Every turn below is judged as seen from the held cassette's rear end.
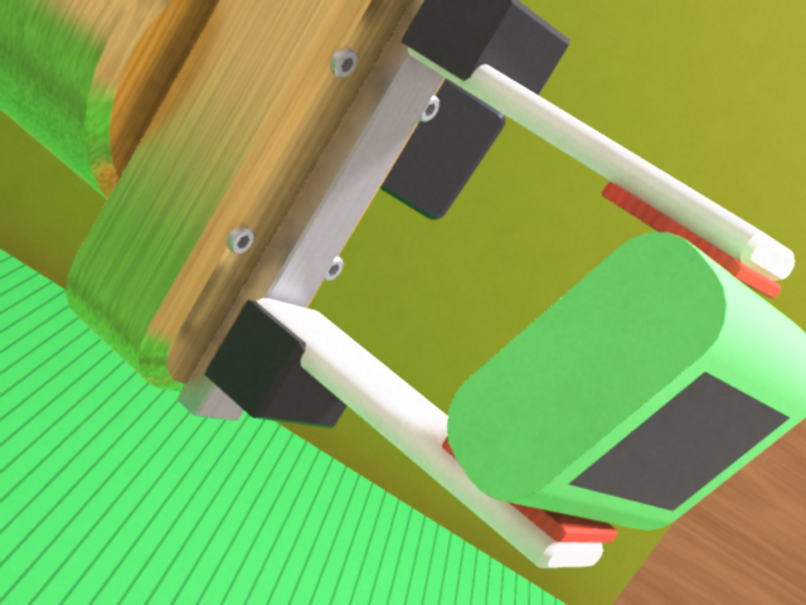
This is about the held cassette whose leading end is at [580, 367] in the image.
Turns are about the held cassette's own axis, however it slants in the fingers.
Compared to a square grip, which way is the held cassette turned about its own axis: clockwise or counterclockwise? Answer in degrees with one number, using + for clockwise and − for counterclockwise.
-16

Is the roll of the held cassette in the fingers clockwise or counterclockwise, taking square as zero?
counterclockwise
